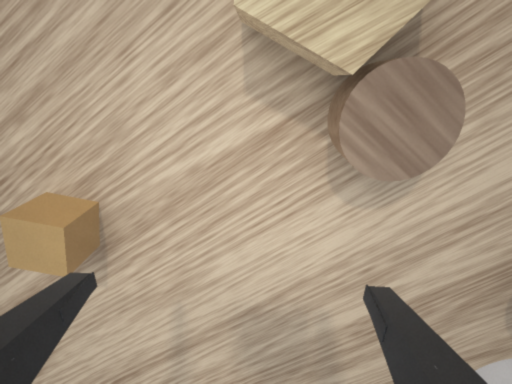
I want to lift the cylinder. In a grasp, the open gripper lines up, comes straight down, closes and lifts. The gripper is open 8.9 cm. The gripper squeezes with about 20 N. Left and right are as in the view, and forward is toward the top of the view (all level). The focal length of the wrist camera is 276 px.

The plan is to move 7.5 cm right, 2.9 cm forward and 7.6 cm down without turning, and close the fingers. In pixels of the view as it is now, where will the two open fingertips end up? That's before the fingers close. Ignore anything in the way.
(300, 144) and (468, 150)

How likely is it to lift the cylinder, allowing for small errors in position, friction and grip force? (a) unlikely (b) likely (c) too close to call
b

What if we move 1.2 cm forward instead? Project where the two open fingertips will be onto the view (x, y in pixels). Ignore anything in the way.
(87, 249) and (369, 261)

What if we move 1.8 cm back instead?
(107, 320) and (356, 332)

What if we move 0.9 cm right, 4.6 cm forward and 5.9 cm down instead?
(164, 116) and (356, 122)

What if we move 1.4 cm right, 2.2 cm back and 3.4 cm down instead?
(176, 268) and (363, 277)

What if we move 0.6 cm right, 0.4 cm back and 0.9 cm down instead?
(127, 273) and (370, 284)

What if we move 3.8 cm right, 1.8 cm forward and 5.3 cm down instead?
(228, 177) and (415, 184)

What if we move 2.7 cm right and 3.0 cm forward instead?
(166, 198) and (478, 210)
